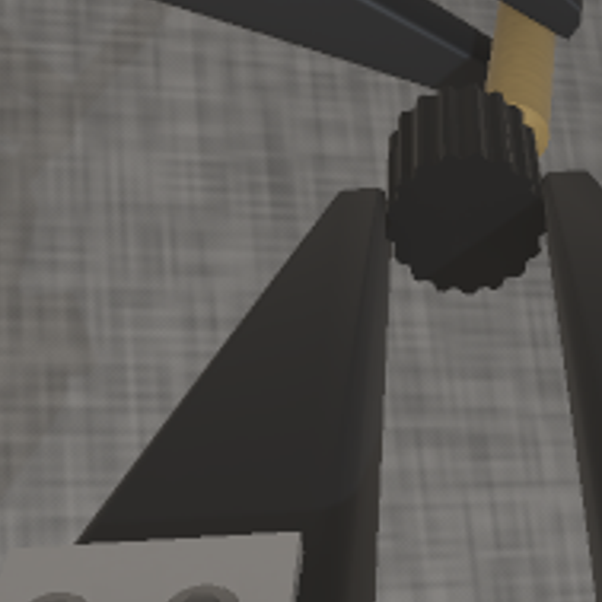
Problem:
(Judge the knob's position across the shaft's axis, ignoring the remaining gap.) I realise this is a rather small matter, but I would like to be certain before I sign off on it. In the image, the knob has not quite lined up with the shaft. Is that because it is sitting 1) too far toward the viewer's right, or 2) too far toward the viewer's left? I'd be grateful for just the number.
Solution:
2
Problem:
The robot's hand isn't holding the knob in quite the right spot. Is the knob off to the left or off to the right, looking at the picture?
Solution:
It's off to the left.
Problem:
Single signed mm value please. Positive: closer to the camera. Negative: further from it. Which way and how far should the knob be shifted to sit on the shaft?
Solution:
1.1
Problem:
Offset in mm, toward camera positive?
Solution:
-1.1 mm
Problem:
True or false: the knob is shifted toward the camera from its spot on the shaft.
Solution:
False
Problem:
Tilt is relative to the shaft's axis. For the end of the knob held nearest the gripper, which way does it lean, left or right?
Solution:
right
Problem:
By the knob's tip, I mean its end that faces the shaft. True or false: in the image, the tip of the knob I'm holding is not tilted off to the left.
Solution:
False
